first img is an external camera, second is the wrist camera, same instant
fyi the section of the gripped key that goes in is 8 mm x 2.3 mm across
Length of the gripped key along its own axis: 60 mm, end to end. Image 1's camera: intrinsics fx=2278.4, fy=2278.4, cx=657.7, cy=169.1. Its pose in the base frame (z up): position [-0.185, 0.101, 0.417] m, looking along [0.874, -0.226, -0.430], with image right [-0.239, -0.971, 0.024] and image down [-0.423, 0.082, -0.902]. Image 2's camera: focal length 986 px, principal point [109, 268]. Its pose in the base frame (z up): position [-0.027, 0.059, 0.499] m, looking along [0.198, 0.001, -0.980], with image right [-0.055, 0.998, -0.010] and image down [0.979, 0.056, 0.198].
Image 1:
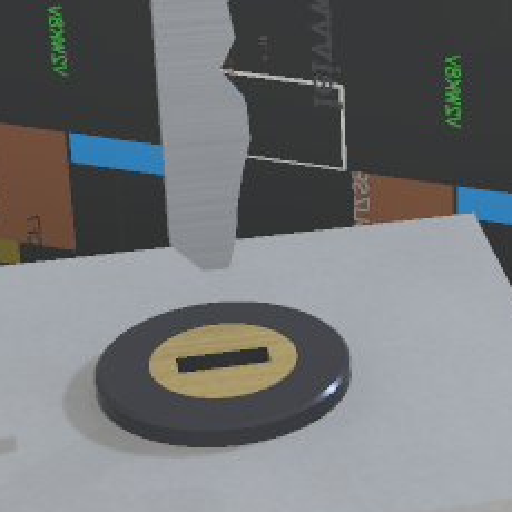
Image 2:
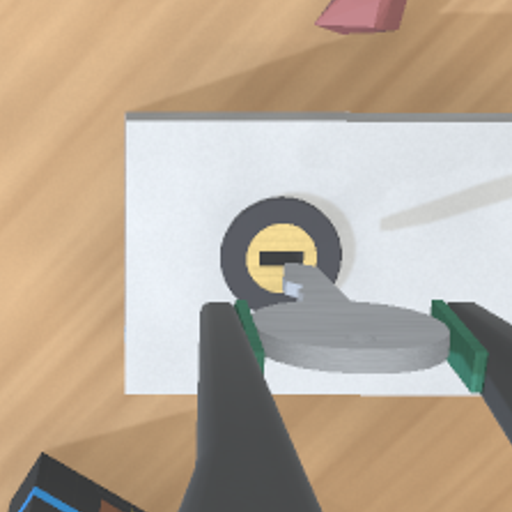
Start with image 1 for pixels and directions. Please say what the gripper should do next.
It's lined up and straight, so push it straight in.
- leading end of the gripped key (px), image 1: [214, 264]
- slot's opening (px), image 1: [223, 360]
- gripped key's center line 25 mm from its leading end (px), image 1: [198, 16]
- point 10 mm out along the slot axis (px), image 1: [217, 268]
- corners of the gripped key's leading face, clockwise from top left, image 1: [200, 260], [226, 257], [229, 268], [203, 271]
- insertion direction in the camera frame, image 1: [-0.02, 0.90, 0.43]
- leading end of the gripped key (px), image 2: [291, 269]
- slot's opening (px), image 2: [281, 258]
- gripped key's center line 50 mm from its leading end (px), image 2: [352, 340]
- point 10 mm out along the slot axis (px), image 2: [290, 268]
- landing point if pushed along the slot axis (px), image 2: [282, 258]
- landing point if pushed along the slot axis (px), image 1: [221, 359]
